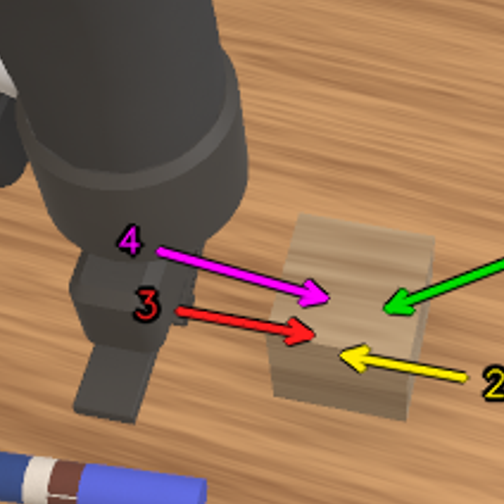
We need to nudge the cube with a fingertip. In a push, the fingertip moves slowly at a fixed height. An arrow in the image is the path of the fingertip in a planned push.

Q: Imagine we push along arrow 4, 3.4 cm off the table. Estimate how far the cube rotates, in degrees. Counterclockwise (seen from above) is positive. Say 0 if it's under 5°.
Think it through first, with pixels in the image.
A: The push goes from (160, 251) to (323, 298).
In the image, it goes mostly right.
The center of mass is at (352, 317). Projected to the push's height, it's at (352, 303).
The push's line passes through the center of mass.
Pushing right, through the center of mass, slides it with almost no turn.
Answer: 0
